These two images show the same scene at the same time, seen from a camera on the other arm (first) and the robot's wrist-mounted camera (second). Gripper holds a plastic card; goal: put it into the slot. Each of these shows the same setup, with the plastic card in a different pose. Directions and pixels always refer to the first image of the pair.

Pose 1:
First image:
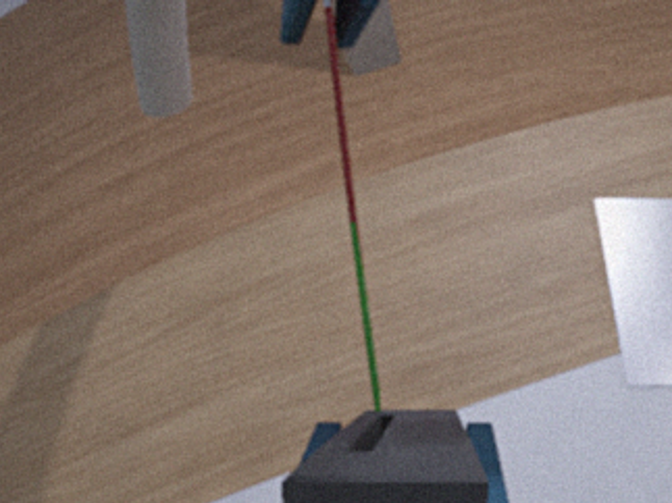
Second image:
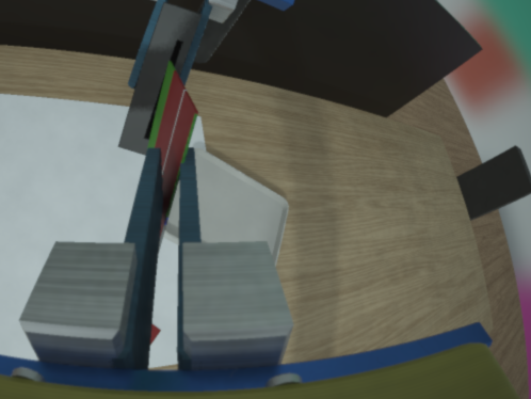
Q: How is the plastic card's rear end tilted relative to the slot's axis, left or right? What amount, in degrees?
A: left, 8°
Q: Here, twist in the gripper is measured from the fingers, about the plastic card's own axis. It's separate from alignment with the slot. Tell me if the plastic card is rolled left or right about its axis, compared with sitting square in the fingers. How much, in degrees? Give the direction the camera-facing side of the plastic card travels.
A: left, 15°
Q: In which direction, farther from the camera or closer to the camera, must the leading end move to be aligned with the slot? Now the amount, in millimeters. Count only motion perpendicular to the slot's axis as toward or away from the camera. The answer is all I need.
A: closer, 10 mm
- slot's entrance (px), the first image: [376, 427]
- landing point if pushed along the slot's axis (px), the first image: [378, 421]

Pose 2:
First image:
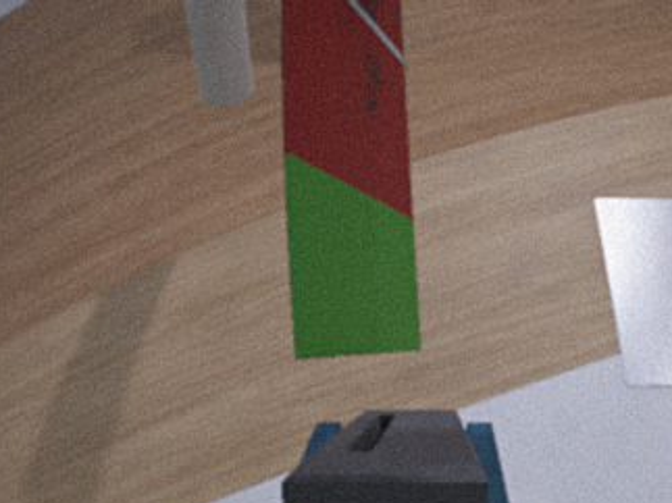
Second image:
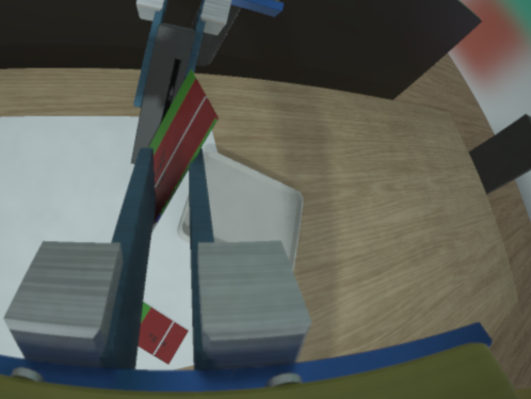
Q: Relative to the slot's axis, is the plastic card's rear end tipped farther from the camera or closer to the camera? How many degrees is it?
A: 0°
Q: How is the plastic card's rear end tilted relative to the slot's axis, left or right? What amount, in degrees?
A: left, 4°
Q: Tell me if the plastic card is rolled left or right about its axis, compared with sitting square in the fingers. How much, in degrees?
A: left, 29°
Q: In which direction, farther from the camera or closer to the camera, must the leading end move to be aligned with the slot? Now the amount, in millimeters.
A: 0 mm
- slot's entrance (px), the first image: [376, 427]
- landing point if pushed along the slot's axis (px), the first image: [373, 427]

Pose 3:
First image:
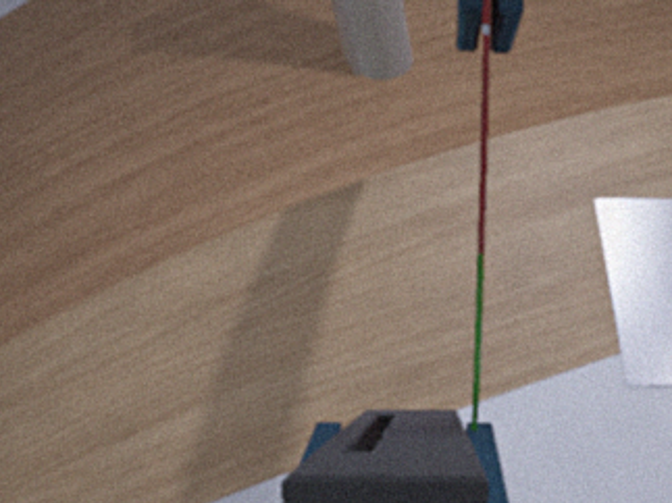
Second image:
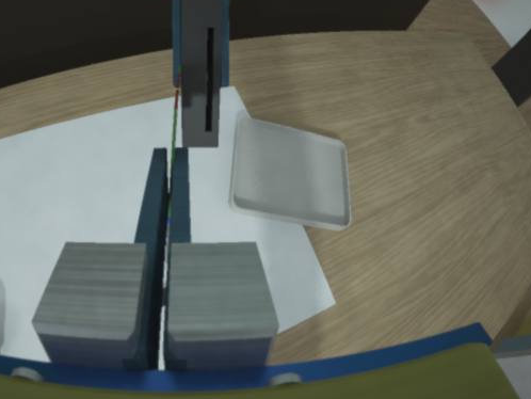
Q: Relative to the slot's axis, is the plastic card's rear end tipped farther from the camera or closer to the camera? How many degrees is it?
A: closer, 4°
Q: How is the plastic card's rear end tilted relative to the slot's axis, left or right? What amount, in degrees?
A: right, 1°
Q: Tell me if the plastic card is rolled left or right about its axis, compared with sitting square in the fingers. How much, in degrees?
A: left, 4°
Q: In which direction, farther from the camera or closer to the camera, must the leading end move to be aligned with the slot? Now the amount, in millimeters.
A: closer, 18 mm
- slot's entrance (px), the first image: [376, 427]
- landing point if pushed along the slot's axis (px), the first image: [476, 417]

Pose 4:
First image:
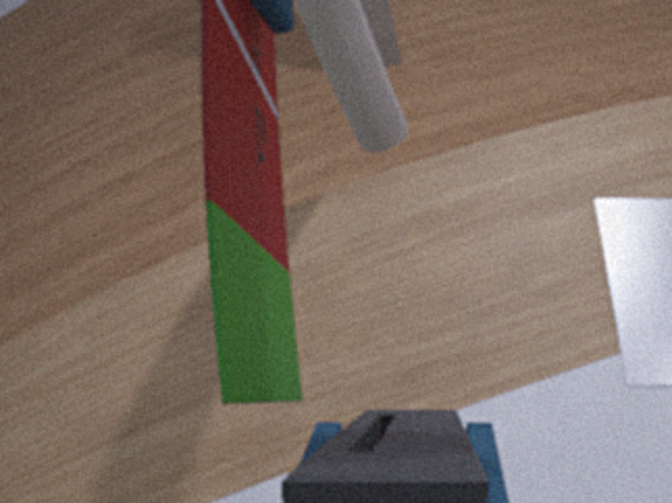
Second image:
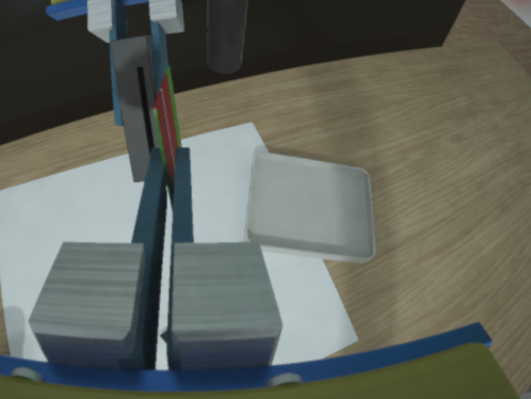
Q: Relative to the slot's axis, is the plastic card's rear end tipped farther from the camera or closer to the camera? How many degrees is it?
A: farther, 4°
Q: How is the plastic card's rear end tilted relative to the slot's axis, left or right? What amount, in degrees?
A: left, 6°
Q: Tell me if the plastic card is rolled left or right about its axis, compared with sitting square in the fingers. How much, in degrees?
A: right, 8°
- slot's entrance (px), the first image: [376, 427]
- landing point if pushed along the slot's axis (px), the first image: [272, 428]

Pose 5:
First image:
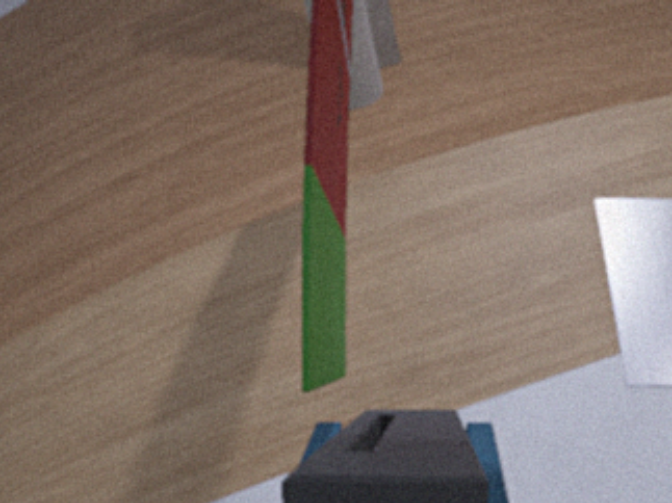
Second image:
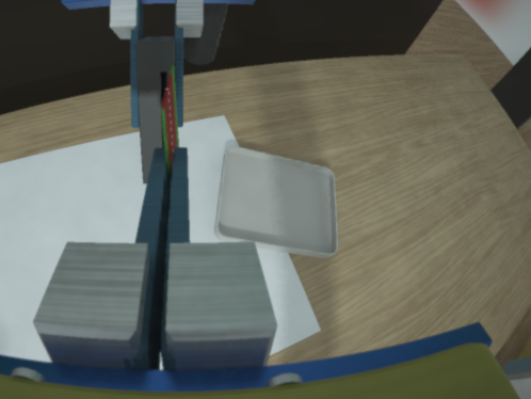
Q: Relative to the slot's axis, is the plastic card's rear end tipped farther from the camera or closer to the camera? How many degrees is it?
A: 0°
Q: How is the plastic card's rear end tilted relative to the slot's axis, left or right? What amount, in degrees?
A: 0°
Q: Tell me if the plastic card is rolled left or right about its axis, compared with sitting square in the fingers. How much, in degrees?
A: right, 3°
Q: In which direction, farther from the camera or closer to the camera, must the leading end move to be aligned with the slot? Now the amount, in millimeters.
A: farther, 5 mm
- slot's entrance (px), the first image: [376, 427]
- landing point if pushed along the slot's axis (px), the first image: [330, 431]

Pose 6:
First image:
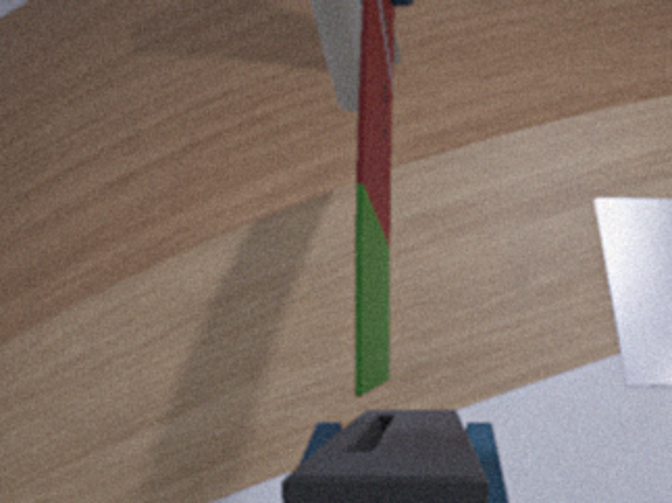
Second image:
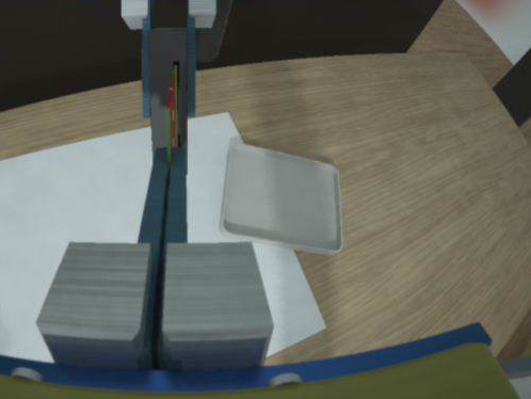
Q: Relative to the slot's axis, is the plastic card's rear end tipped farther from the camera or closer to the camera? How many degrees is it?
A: 0°
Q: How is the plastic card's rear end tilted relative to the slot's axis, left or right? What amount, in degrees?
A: 0°
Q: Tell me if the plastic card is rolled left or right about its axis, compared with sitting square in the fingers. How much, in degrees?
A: 0°
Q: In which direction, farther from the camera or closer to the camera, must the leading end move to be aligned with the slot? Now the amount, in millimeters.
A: 0 mm
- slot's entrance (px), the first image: [376, 427]
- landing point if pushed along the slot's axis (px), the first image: [376, 427]
